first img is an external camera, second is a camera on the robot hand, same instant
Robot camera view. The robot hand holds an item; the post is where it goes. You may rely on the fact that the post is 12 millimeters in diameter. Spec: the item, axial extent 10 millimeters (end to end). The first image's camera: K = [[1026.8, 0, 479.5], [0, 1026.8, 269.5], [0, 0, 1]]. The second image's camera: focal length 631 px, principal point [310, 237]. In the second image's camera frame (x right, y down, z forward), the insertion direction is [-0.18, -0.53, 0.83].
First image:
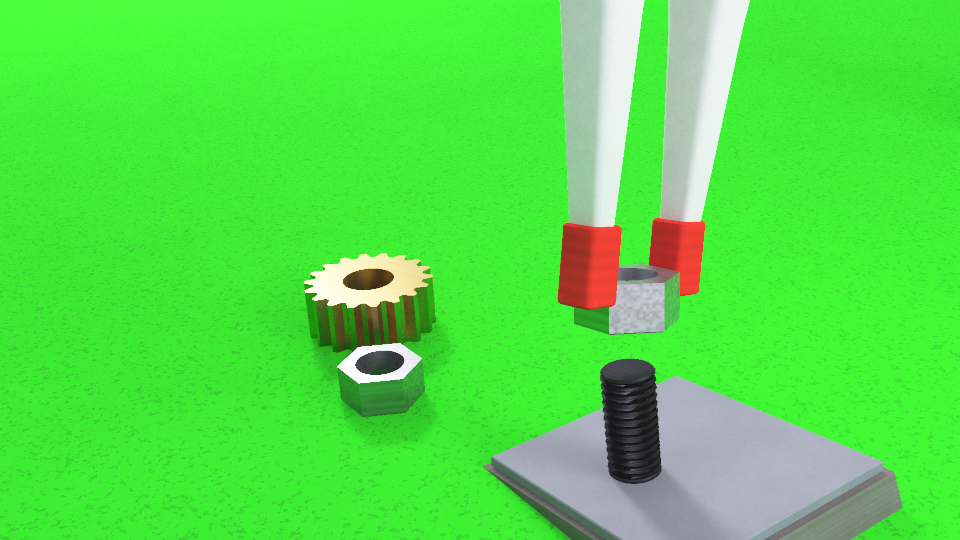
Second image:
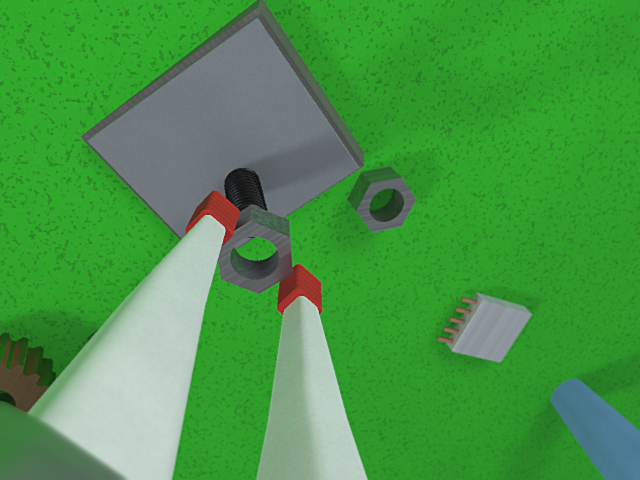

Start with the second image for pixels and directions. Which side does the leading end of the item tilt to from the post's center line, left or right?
Right
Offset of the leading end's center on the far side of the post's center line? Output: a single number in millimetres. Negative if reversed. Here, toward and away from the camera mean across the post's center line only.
0
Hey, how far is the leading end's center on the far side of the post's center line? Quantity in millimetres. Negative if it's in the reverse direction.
0
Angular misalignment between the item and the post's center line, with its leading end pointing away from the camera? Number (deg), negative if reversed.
+6
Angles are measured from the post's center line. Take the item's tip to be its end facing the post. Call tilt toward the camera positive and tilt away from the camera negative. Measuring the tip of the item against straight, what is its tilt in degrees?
-6°
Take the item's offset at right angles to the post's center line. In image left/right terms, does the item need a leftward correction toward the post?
Yes
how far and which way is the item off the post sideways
1 mm right
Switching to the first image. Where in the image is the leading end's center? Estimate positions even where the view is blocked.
[627, 322]
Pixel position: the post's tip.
[627, 369]
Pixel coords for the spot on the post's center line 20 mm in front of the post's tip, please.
[620, 281]
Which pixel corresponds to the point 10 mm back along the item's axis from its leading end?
[626, 275]
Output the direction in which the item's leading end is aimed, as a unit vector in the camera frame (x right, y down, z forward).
[0.03, 0.98, 0.20]
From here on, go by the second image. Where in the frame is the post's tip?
[249, 222]
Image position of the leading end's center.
[255, 240]
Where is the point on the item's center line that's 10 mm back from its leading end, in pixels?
[254, 258]
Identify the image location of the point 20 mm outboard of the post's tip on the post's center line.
[256, 260]
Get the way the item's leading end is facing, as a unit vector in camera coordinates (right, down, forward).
[-0.05, -0.46, 0.88]
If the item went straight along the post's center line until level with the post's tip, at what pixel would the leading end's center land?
[252, 220]
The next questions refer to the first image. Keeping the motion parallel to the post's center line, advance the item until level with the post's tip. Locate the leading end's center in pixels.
[630, 370]
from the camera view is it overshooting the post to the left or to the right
to the right
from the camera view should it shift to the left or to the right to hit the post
to the left
